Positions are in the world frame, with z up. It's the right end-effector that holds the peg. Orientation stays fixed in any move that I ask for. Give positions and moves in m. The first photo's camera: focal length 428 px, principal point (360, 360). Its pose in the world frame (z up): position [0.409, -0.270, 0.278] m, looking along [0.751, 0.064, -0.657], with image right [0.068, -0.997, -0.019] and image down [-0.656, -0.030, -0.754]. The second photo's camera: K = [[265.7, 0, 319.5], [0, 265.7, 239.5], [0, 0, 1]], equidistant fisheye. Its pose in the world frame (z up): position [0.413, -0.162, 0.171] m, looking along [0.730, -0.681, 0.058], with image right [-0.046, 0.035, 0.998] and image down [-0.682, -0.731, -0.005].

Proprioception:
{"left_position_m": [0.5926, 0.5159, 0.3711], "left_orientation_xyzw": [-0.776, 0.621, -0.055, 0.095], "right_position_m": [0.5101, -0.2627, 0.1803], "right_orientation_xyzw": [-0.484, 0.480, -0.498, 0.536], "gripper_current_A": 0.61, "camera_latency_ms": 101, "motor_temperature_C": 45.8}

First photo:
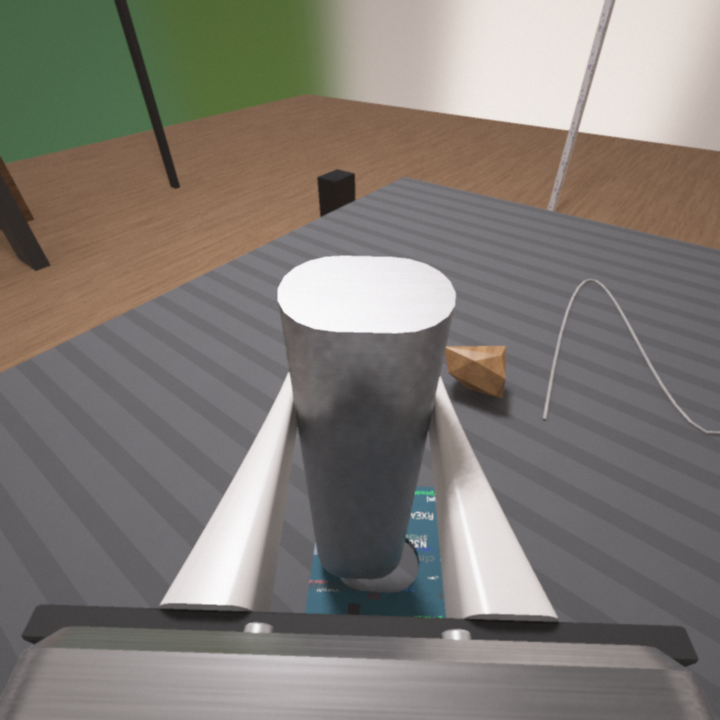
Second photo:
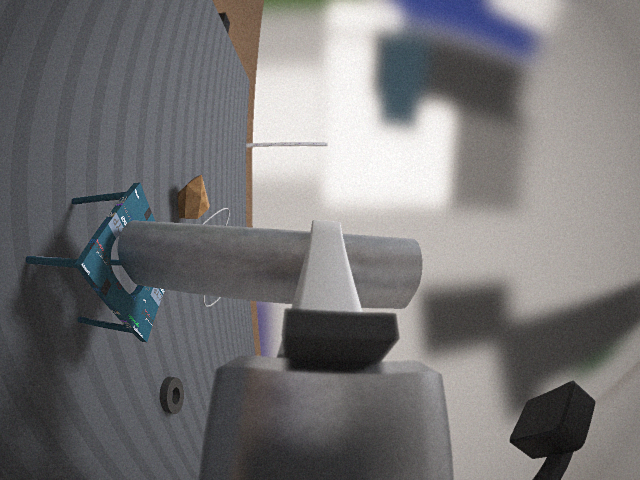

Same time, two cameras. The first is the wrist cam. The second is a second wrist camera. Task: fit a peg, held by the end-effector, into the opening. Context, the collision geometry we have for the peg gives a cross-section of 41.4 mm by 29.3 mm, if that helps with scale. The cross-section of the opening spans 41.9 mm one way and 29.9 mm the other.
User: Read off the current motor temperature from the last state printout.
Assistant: 45.8 C
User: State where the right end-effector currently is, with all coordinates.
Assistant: [0.5101, -0.2627, 0.1803]
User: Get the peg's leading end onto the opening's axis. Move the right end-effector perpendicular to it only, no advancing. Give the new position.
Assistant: [0.5087, -0.2712, 0.1803]
